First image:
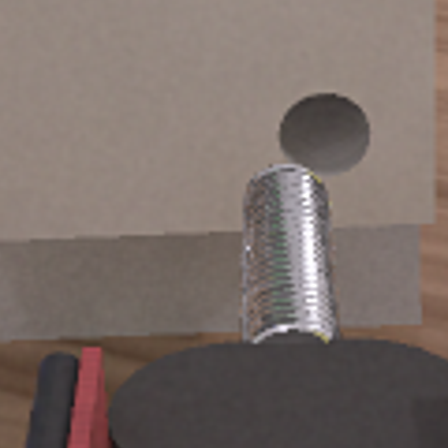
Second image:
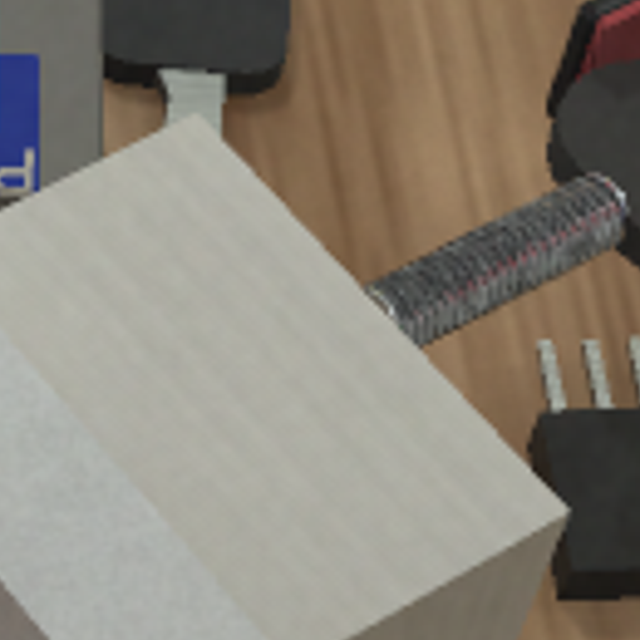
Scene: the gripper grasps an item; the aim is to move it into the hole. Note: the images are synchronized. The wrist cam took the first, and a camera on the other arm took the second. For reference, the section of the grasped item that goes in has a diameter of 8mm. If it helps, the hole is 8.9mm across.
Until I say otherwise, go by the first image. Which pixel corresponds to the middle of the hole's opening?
(324, 135)
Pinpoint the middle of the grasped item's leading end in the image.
(285, 201)
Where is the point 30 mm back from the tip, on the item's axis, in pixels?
(292, 379)
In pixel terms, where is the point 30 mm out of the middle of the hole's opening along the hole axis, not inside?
(341, 282)
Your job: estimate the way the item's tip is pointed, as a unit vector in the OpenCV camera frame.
[0.01, -0.45, 0.89]
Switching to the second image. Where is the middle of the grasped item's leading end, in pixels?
(373, 326)
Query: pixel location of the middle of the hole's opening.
(231, 359)
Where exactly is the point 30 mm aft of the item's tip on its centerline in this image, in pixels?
(614, 203)
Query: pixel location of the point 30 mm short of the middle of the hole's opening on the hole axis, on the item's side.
(476, 228)
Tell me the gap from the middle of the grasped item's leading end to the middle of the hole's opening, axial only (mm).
14.0 mm
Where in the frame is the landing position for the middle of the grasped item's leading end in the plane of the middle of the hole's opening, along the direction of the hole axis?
(257, 389)
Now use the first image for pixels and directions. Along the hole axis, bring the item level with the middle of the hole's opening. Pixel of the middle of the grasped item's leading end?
(281, 138)
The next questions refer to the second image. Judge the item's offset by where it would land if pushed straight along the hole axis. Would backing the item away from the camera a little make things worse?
No
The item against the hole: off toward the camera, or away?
toward the camera
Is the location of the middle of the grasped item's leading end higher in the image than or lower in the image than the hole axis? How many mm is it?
Lower, 3.6 mm
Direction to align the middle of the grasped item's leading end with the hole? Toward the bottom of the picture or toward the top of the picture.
Up
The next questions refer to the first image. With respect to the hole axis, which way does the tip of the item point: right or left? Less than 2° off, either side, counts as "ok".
ok
